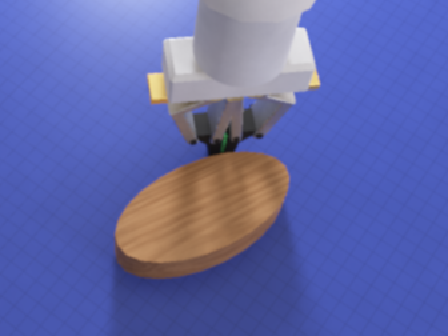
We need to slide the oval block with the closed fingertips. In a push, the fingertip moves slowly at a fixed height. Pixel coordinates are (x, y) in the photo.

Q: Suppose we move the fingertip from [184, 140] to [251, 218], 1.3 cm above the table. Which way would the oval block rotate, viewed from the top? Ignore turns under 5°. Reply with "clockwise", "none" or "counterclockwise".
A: clockwise
